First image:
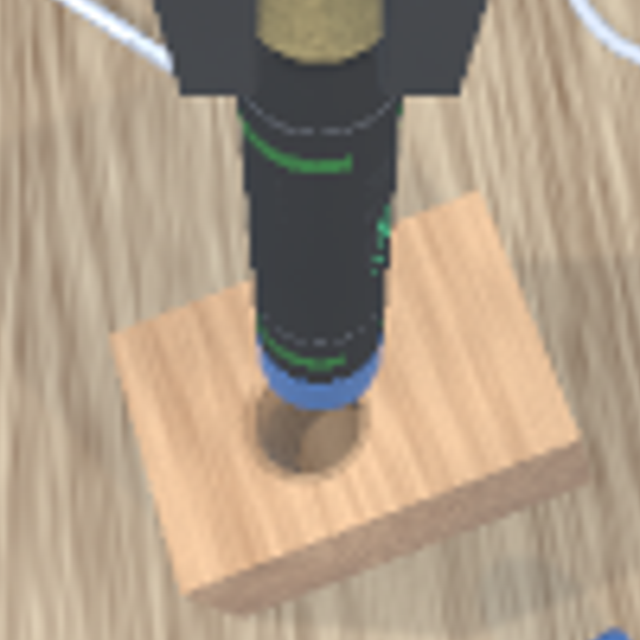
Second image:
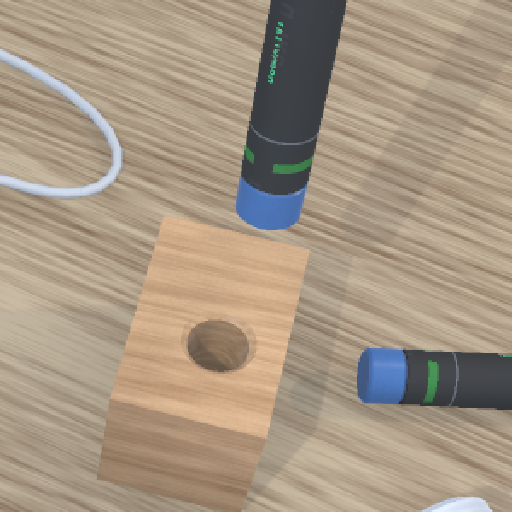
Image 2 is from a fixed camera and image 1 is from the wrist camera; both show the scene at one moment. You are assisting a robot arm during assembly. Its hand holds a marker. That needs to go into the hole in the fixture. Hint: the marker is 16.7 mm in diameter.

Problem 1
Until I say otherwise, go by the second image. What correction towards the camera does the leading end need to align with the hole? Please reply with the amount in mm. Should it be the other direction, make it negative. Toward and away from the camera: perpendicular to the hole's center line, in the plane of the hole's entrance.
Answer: 10

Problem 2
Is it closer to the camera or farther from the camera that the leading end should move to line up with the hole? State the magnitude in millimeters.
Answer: closer, 10 mm

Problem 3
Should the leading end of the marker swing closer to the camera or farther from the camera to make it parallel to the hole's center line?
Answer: farther

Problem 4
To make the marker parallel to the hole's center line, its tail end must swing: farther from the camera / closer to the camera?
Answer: closer
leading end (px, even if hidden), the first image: [320, 352]
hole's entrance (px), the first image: [305, 416]
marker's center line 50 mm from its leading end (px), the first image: [320, 196]
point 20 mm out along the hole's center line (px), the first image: [280, 390]
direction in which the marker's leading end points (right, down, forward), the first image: [0.00, 0.55, 0.84]
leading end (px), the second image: [267, 212]
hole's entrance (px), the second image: [219, 341]
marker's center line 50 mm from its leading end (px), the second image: [302, 34]
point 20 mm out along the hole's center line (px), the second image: [230, 297]
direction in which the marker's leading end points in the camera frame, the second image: [-0.05, 0.66, 0.75]
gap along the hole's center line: 44 mm
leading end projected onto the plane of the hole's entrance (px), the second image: [238, 316]
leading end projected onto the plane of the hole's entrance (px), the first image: [371, 414]

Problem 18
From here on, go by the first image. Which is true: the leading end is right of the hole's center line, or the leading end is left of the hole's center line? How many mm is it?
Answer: right, 11 mm

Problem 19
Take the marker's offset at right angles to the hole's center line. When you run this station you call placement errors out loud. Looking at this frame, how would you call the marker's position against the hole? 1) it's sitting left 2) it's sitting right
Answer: 2
